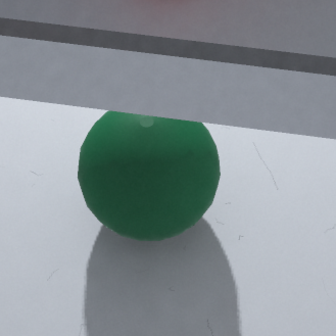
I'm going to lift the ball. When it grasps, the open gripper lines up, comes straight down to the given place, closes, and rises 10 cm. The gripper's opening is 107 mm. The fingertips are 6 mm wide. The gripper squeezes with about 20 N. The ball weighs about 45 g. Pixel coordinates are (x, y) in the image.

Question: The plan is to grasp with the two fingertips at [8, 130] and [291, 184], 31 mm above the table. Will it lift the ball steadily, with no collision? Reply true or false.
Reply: true
